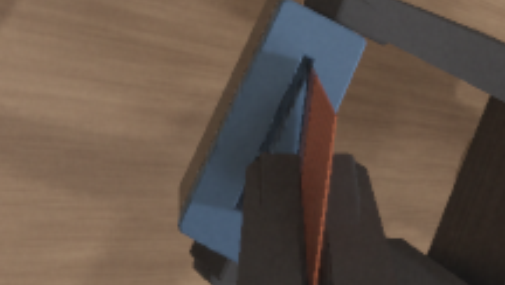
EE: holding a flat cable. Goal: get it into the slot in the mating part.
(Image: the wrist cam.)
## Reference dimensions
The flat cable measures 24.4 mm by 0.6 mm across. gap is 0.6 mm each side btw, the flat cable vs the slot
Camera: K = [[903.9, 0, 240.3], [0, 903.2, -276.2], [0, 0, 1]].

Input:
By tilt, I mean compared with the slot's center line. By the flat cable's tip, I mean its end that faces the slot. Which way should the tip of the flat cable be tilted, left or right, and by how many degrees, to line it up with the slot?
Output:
Left, 3 degrees
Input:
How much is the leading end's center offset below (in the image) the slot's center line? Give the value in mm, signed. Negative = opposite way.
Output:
+1
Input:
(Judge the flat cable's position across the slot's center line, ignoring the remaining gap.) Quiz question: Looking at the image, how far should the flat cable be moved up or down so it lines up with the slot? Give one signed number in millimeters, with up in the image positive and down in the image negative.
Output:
+1 mm
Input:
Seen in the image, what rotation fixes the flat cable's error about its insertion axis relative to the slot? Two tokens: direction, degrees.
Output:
clockwise 18
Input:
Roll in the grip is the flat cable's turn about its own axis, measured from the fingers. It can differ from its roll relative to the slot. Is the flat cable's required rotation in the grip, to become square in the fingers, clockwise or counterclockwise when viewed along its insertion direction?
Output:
Counterclockwise
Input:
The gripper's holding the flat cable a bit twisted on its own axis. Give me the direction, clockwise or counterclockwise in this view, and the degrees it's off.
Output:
Clockwise, 8°
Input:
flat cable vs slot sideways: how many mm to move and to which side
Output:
4 mm, left
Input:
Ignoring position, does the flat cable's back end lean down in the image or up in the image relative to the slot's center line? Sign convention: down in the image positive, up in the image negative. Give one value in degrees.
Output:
+2
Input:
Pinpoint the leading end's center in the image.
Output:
(300, 142)
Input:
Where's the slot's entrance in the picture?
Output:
(274, 132)
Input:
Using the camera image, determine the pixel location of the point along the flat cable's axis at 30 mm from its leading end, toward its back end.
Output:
(317, 204)
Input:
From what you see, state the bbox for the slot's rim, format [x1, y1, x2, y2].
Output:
[234, 55, 313, 213]
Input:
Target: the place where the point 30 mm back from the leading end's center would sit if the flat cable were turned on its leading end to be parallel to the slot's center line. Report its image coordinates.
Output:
(329, 193)
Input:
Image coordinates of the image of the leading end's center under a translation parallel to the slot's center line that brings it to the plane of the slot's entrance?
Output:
(299, 141)
